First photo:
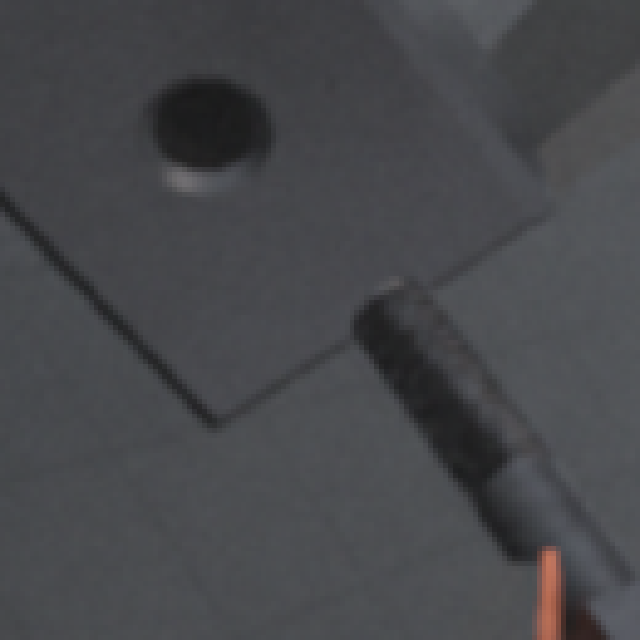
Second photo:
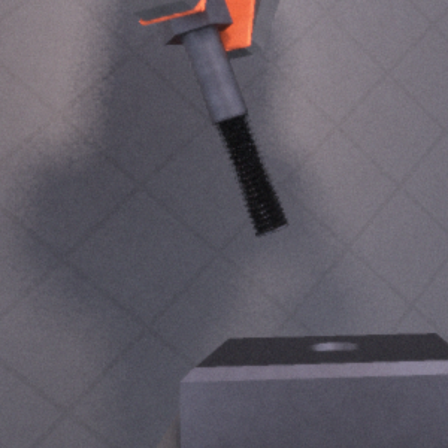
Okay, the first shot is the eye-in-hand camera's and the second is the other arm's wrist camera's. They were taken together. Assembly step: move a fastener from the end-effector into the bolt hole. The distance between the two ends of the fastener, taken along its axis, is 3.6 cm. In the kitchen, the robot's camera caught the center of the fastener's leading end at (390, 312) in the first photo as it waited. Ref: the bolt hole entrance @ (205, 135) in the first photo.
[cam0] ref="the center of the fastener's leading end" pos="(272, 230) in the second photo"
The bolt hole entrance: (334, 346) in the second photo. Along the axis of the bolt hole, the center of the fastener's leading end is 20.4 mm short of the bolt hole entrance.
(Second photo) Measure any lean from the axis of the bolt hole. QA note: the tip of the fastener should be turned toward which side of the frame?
Left
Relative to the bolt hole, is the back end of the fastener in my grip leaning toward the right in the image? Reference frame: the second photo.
No
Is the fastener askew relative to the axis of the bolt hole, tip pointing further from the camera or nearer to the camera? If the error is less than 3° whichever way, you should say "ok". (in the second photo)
Further
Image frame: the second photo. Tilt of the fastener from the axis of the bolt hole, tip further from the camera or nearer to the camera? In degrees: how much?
10.7° further
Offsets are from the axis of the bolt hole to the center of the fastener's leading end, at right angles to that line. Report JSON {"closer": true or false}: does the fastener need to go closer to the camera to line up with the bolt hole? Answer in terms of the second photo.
{"closer": false}
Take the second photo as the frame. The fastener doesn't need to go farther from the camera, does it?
Yes, it does.
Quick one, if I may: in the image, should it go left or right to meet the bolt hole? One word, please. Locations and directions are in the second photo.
right
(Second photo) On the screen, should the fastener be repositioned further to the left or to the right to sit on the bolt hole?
It should be repositioned further to the right.
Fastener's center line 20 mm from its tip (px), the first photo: (529, 506)
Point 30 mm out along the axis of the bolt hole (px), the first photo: (208, 351)
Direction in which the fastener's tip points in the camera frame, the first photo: [-0.55, -0.52, 0.65]
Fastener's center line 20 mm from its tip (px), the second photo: (227, 110)
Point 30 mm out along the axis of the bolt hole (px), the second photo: (332, 177)
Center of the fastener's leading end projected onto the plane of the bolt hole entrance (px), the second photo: (274, 355)
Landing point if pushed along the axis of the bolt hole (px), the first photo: (367, 175)
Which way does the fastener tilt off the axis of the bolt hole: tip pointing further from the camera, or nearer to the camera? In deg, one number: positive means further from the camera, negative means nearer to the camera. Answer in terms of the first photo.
-10.6
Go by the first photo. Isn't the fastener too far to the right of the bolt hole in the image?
Yes
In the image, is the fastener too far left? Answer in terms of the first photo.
No
